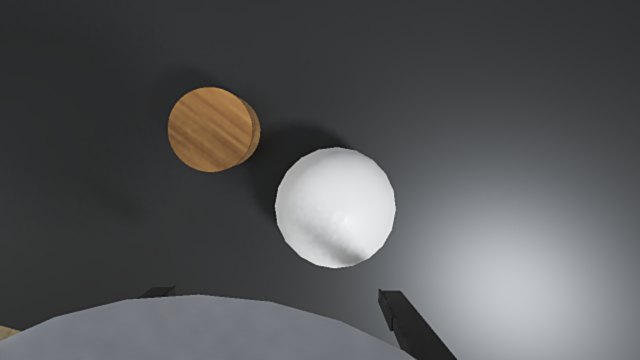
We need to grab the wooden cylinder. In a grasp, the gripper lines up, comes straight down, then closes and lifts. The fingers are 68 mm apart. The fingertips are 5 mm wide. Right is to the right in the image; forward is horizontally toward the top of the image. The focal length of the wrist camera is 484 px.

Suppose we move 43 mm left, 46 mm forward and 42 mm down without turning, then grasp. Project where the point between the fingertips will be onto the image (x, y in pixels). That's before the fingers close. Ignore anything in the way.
[178, 153]

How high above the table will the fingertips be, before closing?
8 mm

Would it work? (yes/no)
no

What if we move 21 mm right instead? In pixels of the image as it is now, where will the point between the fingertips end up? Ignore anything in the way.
[340, 293]

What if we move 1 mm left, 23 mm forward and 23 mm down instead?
[277, 216]

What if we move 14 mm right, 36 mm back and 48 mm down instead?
[317, 338]

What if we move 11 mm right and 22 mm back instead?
[309, 356]
